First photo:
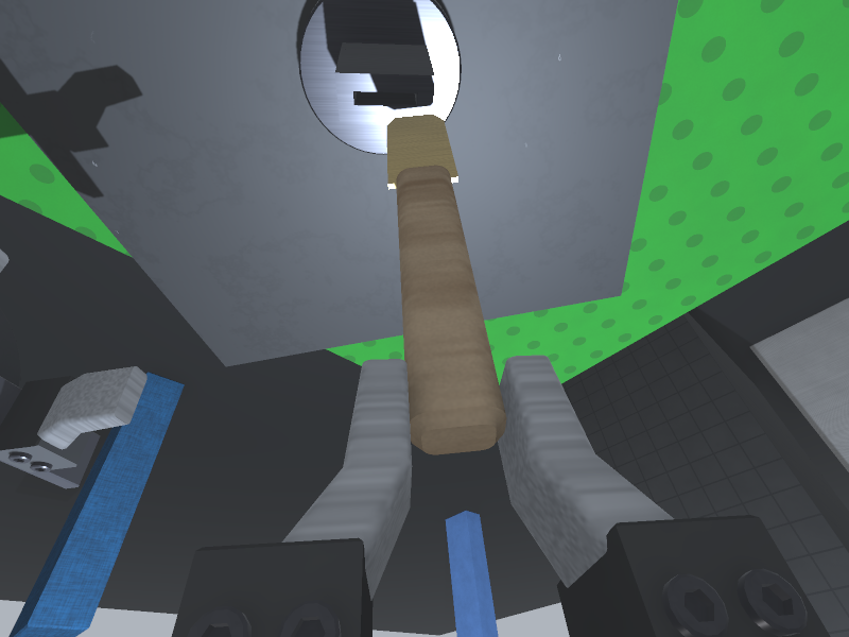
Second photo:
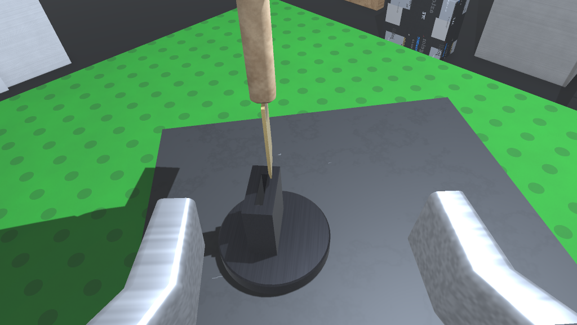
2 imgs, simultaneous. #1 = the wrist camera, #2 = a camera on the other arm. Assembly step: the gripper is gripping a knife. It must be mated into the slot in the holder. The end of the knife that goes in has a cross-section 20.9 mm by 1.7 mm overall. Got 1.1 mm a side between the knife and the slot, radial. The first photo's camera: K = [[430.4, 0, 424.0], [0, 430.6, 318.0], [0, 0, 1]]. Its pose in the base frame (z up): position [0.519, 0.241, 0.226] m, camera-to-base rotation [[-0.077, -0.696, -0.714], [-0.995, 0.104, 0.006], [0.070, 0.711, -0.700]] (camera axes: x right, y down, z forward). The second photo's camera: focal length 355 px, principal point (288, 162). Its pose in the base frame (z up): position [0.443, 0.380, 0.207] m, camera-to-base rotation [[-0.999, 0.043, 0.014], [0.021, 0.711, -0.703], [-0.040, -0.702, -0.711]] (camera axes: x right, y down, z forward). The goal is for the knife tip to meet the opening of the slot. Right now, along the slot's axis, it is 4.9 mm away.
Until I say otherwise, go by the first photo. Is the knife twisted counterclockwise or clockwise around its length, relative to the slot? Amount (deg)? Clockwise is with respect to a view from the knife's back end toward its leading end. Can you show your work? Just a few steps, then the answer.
Across its leading end, its midline runs from (395, 118) to (433, 115)
Matched to the slot, that would run from (395, 116) to (433, 117)
So it's rolled about 7° counterclockwise
So: counterclockwise, 7°

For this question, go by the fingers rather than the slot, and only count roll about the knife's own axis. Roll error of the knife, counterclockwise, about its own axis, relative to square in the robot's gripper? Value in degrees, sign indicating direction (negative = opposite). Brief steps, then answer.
Across its leading end, its midline runs from (395, 118) to (433, 115)
Square in the fingers, that would run from (395, 116) to (433, 117)
So it's rolled about 7° counterclockwise
So: 7

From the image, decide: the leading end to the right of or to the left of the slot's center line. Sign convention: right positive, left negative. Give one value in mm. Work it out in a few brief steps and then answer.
Leading end at (414, 117), slot at (385, 99)
Gap along the axis ≈ 4.9 mm
Pushed straight in, it lands at (413, 112)
Its miss has a component of 26.6 px right
Scale that way ≈ 2.62 px/mm
Offset = 26.6 / 2.62 = 10.2 mm
So: 10.2

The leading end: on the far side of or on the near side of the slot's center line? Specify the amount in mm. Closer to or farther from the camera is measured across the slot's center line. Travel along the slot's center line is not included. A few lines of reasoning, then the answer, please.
The first photo: leading end at (414, 117), slot at (385, 99)
The second photo: leading end at (271, 169), slot at (261, 188)
Let g be the gap along the axis, d the offset away from the first photo's camera, and s the offset to the right in the first photo
s ≈ 10.1 mm
In the first photo it looks 5.8 mm out along the axis: 0.32 g + 0.95 d - 0.08 s = 5.8
In the second photo it looks 10.1 mm out along the axis: 0.66 g - 0.13 d + 0.74 s = 10.1
Solving: g = 5.0 mm, d = 5.3 mm
So: far side, 5.3 mm
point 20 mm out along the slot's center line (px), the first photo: (386, 119)
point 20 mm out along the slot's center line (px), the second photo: (258, 164)
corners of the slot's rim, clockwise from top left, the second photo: (261, 173), (268, 173), (262, 204), (254, 204)
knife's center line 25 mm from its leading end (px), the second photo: (267, 137)
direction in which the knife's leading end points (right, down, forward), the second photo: [0.04, 0.70, 0.71]
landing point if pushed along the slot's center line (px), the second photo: (272, 175)

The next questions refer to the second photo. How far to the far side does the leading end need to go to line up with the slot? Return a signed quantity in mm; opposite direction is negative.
-9.2
